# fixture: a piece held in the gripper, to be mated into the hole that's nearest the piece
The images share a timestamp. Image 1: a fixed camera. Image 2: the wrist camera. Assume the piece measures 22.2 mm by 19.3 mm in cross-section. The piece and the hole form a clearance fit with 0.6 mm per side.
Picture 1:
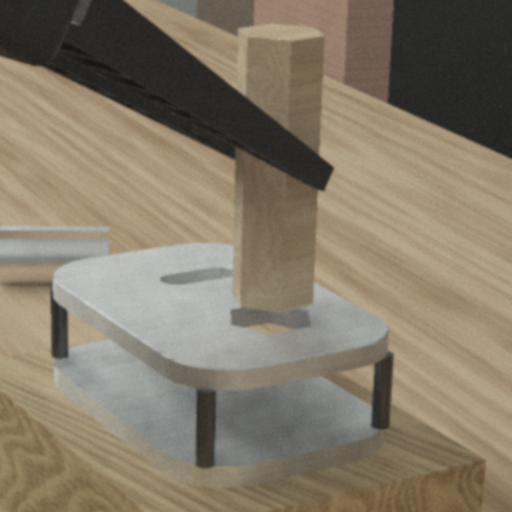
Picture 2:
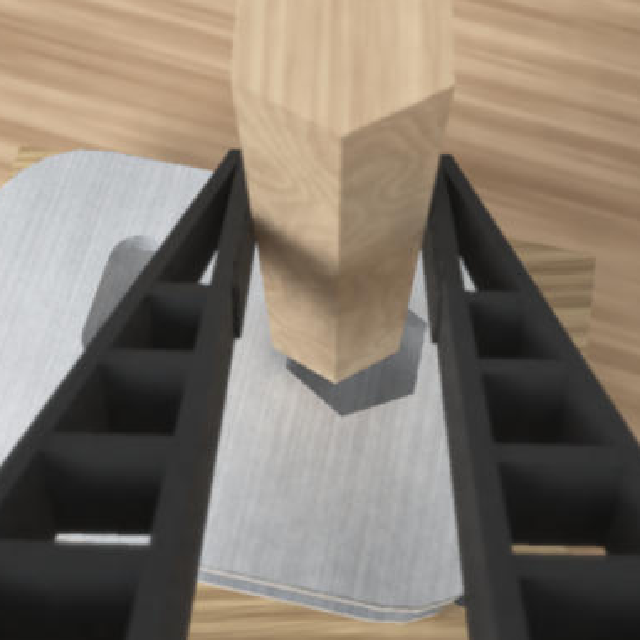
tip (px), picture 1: [272, 298]
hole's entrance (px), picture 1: [270, 317]
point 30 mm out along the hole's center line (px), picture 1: [273, 205]
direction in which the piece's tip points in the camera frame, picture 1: [-0.03, 0.93, 0.38]
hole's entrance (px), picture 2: [357, 345]
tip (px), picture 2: [336, 314]
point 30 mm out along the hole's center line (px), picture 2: [363, 266]
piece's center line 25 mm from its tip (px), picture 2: [338, 245]
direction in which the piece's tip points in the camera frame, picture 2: [-0.01, 0.44, 0.90]
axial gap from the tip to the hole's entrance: 3.7 mm
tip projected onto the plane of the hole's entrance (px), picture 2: [336, 323]
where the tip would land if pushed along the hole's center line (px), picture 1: [271, 311]

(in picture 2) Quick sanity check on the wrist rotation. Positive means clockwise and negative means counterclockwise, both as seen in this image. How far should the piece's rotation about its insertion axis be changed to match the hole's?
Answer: 11°

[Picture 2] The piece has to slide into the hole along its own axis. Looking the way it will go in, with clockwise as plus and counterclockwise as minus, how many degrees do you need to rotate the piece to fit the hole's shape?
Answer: +11°

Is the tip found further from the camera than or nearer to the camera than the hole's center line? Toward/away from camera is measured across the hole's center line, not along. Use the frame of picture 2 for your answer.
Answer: further

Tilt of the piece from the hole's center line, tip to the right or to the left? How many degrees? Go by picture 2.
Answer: 0 deg

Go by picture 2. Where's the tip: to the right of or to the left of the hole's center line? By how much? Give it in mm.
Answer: 3.4 mm left

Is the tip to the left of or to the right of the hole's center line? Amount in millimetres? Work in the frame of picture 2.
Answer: 3.4 mm left

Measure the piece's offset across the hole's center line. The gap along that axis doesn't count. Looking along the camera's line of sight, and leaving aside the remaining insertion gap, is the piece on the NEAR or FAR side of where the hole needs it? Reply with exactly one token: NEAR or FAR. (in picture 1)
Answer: FAR

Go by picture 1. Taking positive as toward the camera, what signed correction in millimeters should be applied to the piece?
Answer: +4.8 mm
